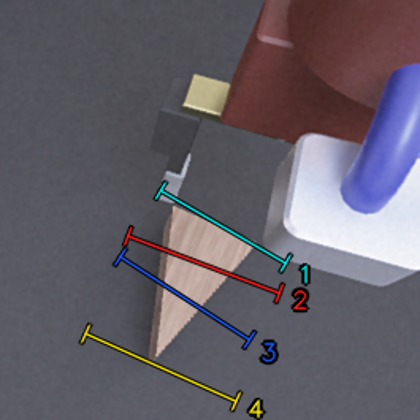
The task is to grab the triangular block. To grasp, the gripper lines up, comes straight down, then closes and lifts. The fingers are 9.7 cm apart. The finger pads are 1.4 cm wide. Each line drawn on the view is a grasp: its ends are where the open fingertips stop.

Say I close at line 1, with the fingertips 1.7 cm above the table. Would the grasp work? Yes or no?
No
